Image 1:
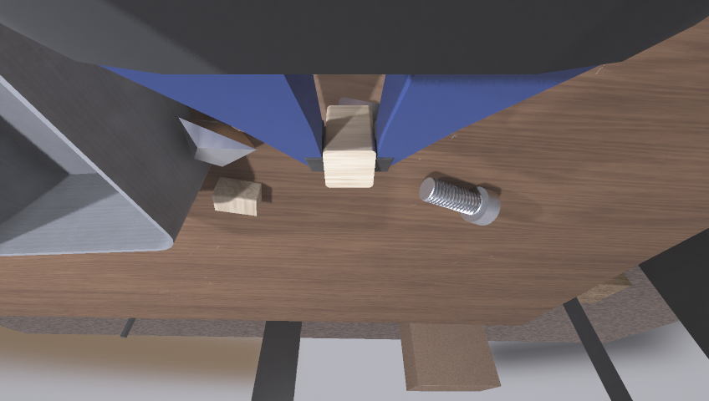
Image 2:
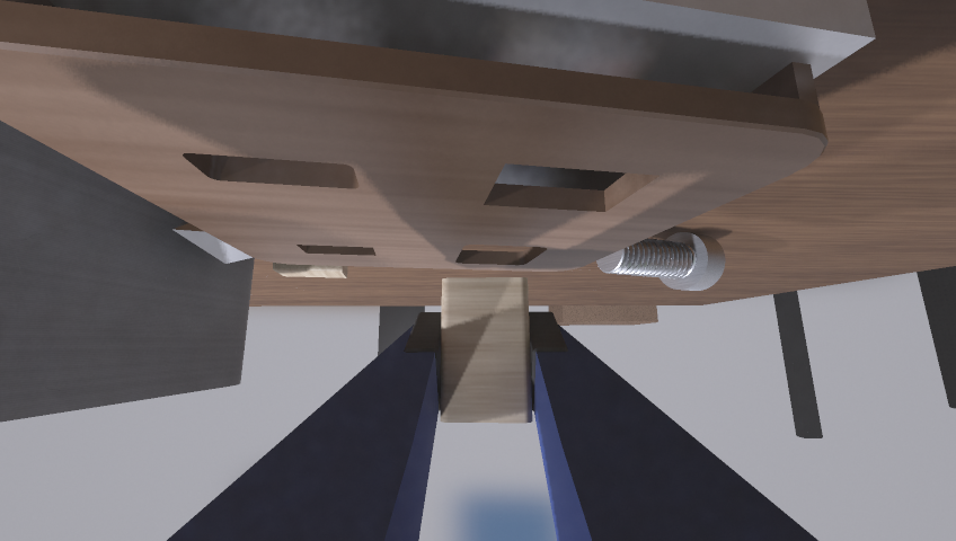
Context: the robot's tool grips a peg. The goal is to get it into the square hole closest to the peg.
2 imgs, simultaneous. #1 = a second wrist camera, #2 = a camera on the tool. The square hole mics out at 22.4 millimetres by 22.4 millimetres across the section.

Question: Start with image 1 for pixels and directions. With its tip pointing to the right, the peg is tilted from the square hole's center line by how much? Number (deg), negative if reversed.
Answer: 0
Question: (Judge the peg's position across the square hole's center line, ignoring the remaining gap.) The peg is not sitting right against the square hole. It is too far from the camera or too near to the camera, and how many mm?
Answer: Too near to the camera, by 2.8 mm.
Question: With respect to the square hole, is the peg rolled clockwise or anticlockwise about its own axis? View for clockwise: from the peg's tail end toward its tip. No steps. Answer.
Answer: Anticlockwise
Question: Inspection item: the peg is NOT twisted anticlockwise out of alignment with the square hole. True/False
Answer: False
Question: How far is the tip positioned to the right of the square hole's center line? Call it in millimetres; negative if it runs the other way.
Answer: -3.9
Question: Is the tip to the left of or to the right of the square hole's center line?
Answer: Left
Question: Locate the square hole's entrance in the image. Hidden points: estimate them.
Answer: [356, 119]
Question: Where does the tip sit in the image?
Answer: [349, 124]
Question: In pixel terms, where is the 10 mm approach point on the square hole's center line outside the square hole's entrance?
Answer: [357, 130]
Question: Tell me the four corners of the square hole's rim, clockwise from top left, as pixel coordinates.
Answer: [339, 96], [383, 104], [371, 140], [332, 133]
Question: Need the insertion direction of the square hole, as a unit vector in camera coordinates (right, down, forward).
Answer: [0.00, -0.77, 0.64]
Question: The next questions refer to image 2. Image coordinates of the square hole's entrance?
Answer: [498, 256]
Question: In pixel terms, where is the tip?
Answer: [484, 284]
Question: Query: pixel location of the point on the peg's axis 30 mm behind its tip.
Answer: [485, 399]
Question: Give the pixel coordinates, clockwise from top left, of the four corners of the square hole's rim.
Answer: [465, 244], [550, 247], [524, 265], [454, 263]
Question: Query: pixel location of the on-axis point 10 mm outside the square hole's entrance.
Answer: [498, 290]
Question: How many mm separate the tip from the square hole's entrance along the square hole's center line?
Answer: 8.6 mm
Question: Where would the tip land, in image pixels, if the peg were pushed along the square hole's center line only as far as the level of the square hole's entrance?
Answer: [484, 253]
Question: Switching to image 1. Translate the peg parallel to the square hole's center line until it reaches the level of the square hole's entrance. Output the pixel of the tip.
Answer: [349, 115]
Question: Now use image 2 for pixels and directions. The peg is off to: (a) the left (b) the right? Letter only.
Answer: a
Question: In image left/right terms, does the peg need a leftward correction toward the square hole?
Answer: No
